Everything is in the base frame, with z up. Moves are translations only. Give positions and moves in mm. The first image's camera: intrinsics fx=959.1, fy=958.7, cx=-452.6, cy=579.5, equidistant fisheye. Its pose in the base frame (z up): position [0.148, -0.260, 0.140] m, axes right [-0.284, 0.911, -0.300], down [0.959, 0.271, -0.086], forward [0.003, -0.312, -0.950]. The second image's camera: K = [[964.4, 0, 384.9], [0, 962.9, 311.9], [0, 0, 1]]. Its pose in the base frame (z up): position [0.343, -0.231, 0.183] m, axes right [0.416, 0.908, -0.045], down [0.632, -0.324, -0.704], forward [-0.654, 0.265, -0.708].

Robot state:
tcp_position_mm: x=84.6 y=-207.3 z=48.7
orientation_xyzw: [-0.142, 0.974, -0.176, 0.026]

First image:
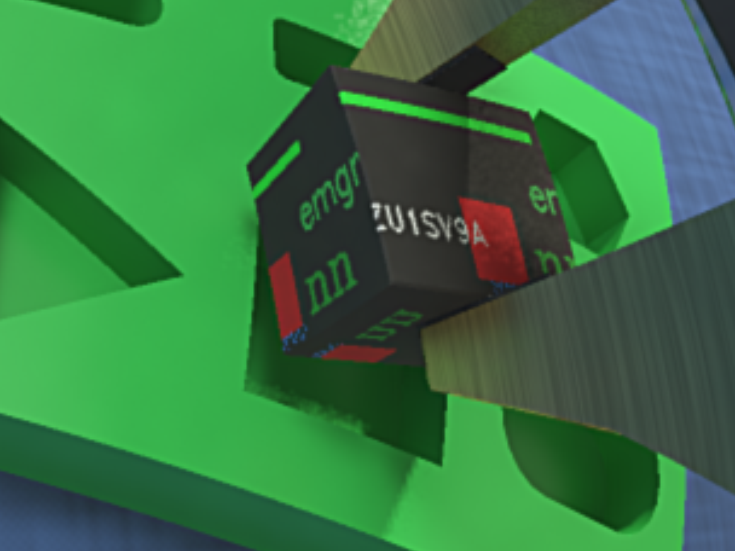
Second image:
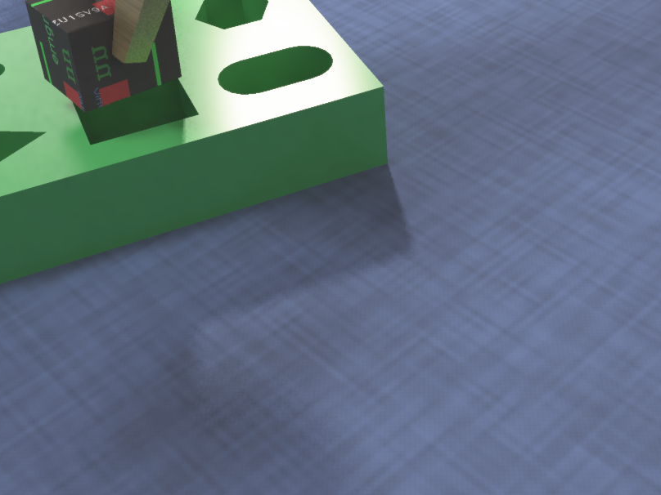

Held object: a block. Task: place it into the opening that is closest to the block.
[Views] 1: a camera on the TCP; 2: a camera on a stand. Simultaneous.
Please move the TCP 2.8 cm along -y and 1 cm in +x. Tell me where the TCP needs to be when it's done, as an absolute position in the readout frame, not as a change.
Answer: x=94.6 y=-235.3 z=48.7
